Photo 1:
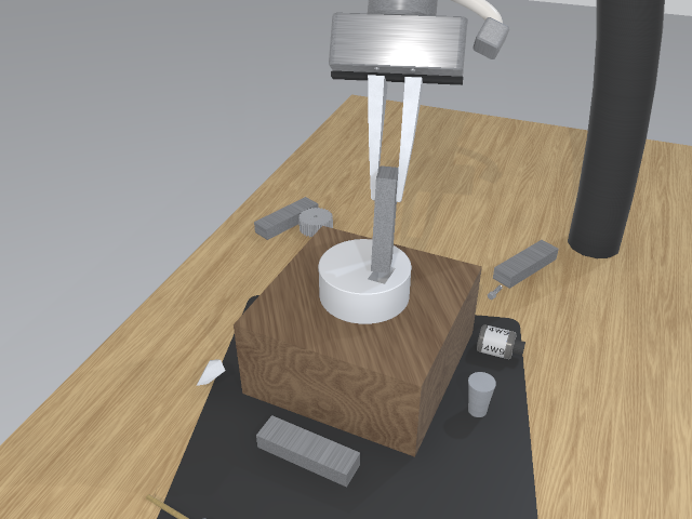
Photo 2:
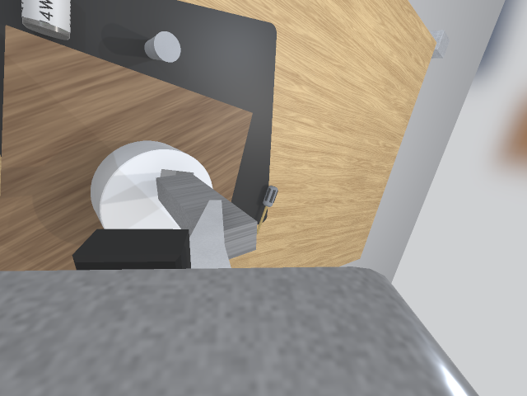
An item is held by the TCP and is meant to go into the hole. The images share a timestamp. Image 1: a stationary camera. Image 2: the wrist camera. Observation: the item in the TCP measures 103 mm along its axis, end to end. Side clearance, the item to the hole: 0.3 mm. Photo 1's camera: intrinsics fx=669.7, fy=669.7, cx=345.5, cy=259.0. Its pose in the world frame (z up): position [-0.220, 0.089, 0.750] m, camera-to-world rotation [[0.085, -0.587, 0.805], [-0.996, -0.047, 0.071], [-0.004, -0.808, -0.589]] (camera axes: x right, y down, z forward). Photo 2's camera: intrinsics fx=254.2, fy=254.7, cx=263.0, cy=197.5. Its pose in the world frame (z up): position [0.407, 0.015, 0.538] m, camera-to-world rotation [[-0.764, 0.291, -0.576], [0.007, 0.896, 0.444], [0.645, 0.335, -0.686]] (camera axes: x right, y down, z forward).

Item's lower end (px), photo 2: x=175, y=185
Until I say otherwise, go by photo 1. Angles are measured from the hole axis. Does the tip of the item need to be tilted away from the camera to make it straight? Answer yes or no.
yes
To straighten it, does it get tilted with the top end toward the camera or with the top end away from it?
Top toward
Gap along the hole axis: 8 mm
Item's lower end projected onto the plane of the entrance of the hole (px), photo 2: x=171, y=183
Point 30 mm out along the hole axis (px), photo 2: x=191, y=192
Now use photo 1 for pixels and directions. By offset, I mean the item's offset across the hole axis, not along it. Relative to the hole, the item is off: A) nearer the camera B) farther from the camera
B
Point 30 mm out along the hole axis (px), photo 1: x=382, y=250
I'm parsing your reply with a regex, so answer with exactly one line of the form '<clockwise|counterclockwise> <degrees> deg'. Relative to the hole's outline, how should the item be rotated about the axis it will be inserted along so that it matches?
clockwise 15.3 deg
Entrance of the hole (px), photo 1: x=381, y=273
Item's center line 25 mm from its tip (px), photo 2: x=185, y=195
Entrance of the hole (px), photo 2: x=176, y=181
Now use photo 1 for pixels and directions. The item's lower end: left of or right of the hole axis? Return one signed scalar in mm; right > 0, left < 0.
0
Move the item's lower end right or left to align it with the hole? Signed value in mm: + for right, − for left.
0
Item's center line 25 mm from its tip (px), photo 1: x=383, y=243
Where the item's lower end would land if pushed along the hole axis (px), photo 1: x=381, y=270
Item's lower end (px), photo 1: x=381, y=264
